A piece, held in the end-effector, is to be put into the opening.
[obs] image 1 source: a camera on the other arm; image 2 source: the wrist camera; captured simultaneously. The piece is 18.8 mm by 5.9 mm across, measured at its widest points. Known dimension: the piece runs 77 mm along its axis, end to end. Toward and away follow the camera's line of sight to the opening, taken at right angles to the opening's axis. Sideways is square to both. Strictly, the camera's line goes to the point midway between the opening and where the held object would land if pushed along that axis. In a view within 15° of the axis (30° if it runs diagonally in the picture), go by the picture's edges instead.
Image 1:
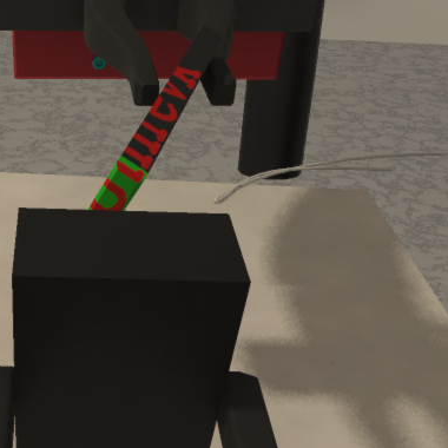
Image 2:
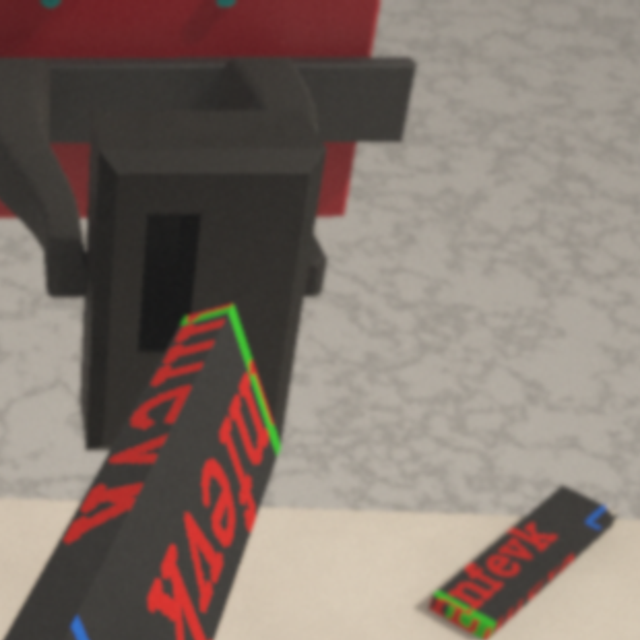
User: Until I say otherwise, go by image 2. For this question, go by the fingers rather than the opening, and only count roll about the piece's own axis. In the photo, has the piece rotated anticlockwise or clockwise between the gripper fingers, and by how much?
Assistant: It has rotated 26° anticlockwise between the fingers.

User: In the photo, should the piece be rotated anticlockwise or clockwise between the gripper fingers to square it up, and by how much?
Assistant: It should be rotated 26° clockwise between the fingers.

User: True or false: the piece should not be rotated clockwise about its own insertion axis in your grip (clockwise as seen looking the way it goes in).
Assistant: False

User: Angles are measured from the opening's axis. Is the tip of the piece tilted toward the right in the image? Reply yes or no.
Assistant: yes

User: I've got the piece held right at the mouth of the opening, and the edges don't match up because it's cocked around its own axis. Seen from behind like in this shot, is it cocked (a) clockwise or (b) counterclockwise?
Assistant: b

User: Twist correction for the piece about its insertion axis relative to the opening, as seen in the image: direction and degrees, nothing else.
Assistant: clockwise 24°

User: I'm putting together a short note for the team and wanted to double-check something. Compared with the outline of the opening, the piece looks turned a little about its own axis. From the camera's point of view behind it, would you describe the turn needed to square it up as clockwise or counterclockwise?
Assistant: Clockwise

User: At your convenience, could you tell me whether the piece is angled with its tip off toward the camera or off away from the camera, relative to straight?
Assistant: Away

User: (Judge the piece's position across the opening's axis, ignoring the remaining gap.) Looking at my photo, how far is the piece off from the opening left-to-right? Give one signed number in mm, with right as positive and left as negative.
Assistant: +4.6 mm
